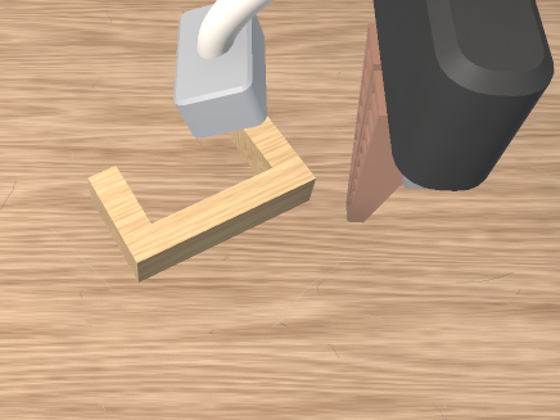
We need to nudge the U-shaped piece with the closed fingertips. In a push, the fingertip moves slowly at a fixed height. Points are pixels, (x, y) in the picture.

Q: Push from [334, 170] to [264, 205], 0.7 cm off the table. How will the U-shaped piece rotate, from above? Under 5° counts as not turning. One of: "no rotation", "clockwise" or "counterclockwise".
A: clockwise
